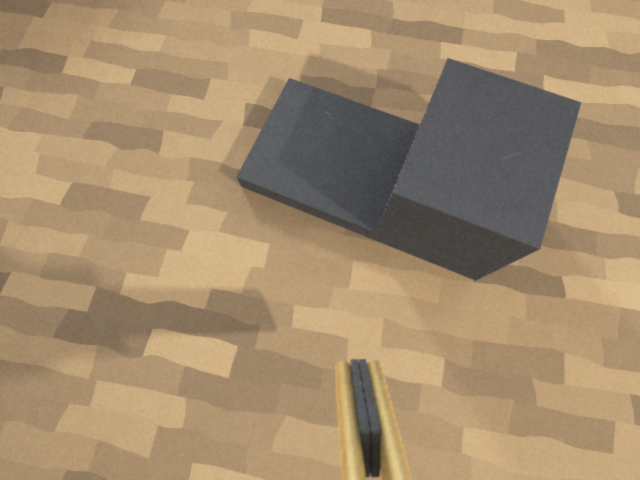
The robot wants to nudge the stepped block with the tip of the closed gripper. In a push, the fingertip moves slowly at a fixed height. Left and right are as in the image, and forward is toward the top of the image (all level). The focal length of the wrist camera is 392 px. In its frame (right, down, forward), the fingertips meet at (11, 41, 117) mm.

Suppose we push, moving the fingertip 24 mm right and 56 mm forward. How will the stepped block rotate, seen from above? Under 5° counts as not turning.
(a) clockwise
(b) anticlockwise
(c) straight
c

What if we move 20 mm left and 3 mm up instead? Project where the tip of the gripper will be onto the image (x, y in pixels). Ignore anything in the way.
(290, 378)

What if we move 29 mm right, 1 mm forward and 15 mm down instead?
(441, 373)
